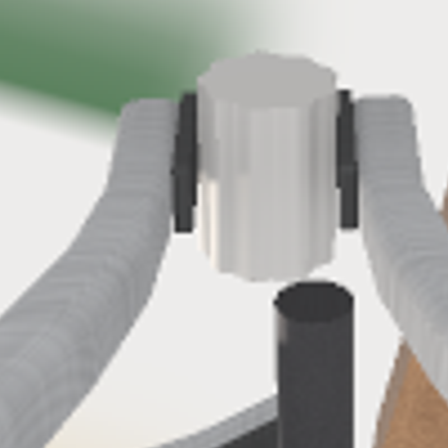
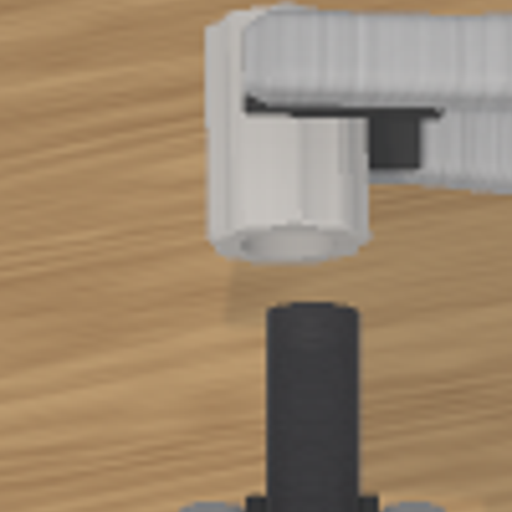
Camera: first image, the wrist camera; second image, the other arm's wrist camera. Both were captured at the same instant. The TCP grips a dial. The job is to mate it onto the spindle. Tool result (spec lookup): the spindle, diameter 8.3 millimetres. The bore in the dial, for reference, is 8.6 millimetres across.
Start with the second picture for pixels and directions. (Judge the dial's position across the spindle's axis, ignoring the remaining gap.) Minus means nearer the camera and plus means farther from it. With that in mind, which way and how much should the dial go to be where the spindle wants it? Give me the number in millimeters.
+4.8 mm
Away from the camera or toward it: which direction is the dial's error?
Toward the camera.
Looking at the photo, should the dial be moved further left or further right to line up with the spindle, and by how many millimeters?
Further right, 2.1 mm
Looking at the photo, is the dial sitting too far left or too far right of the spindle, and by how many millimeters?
Too far left, 2.1 mm
